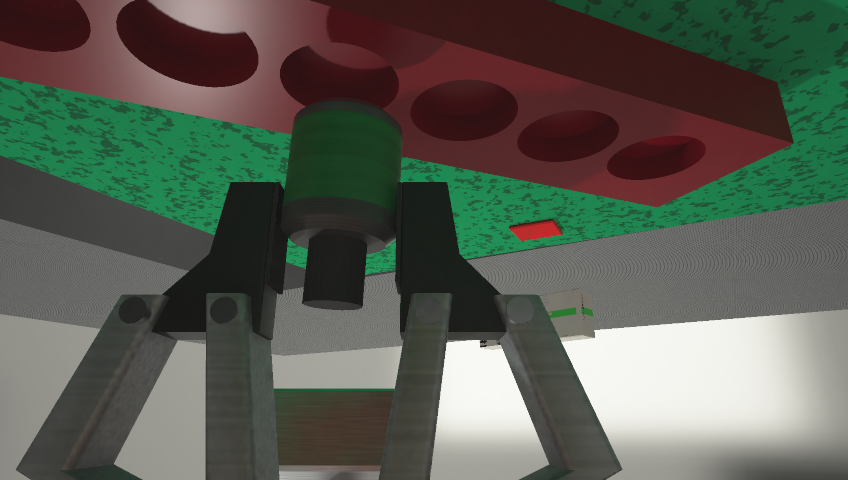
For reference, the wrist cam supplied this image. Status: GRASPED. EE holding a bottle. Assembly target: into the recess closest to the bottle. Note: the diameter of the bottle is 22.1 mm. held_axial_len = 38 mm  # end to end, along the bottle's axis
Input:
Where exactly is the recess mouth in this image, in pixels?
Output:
x=340, y=83
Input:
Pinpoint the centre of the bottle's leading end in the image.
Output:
x=349, y=121
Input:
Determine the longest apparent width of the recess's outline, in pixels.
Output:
120 px
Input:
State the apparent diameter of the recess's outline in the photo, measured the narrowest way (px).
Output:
72 px
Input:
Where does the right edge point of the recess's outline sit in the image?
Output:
x=398, y=89
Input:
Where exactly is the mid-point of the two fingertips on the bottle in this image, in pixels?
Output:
x=342, y=192
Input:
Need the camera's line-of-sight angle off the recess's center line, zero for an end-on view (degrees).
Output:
54°
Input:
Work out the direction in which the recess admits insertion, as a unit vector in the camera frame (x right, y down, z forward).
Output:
[0.00, -0.94, 0.34]
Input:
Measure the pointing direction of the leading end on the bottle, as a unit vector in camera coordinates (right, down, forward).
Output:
[0.04, -0.96, 0.28]
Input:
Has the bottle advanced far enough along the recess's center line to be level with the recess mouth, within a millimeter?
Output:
no
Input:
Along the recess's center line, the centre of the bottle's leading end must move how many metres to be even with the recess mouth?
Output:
0.0113 m
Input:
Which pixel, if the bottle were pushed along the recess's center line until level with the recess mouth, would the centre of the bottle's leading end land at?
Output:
x=352, y=75
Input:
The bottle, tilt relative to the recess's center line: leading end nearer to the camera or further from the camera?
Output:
nearer
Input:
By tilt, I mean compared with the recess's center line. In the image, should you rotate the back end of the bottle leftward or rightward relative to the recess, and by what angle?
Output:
Rightward, 2°
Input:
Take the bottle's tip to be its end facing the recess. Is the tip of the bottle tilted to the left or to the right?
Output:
The tip is tilted to the right.
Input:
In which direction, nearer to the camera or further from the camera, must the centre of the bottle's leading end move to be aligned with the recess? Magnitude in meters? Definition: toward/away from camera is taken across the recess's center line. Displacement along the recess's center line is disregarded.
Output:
further, 0.0031 m
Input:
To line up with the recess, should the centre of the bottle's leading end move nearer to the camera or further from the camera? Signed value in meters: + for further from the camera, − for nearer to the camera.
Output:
0.0031
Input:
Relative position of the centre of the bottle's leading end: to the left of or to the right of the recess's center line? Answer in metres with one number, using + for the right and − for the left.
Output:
0.0024
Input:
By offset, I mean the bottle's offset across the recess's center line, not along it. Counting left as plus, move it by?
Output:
2.4 mm
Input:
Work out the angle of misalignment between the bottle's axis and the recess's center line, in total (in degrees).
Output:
4°
